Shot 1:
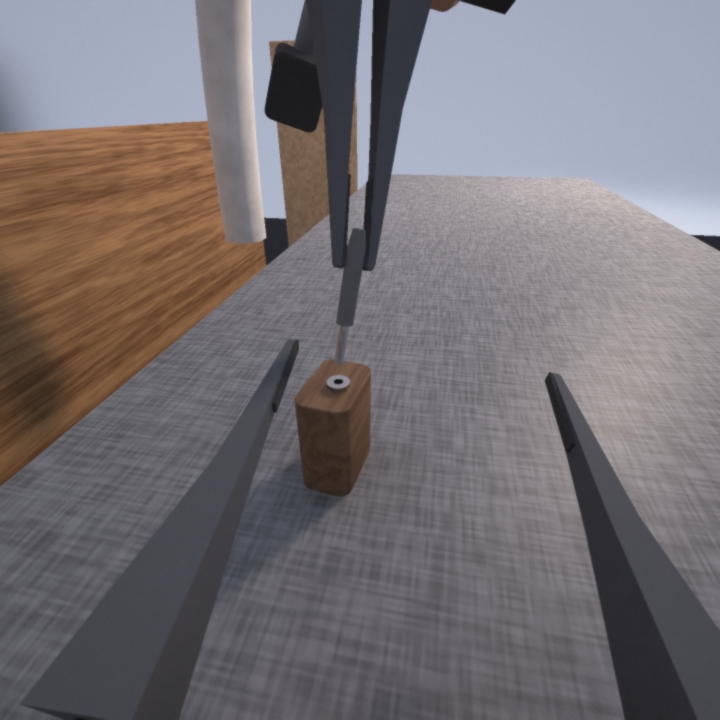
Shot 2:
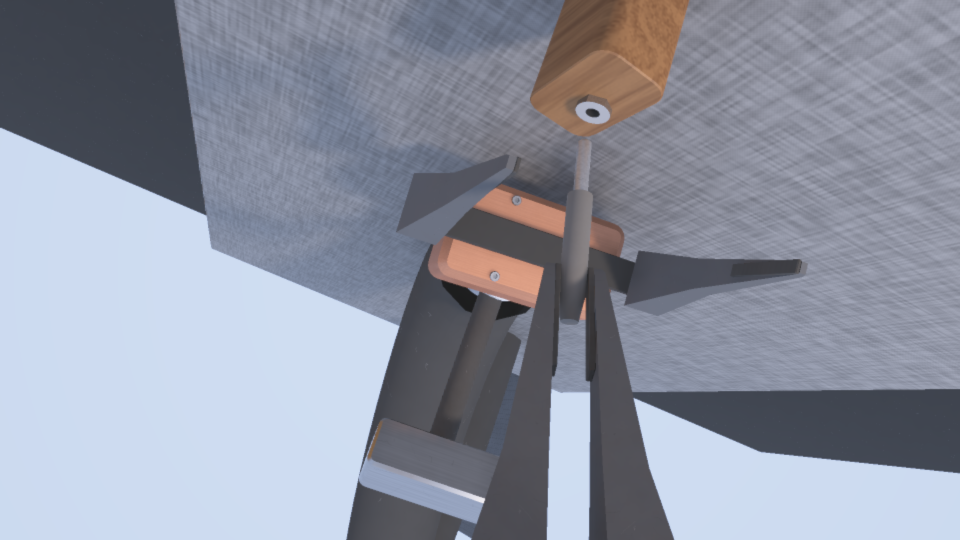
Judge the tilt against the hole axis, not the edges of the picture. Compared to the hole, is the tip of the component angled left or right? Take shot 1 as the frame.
Left.
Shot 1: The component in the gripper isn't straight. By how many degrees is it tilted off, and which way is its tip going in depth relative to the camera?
5.6°, tip toward the camera
